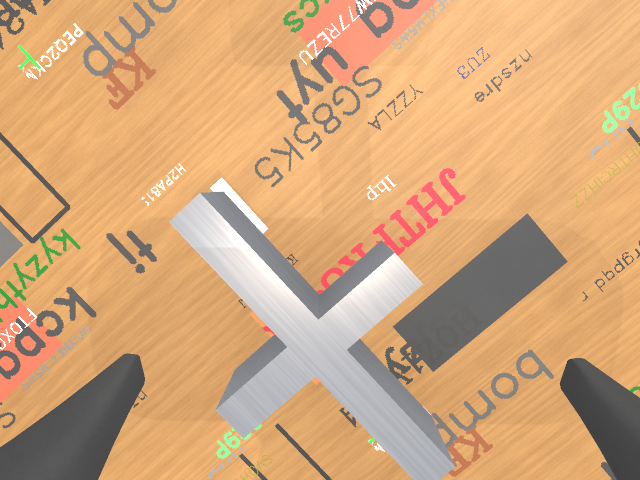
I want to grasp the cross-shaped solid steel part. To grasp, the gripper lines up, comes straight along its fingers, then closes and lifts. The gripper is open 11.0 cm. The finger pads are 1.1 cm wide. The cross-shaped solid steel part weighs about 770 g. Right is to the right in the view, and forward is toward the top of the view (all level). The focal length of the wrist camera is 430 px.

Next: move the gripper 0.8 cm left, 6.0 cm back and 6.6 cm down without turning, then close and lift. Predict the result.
A finger catches its edge, and pushes it aside.
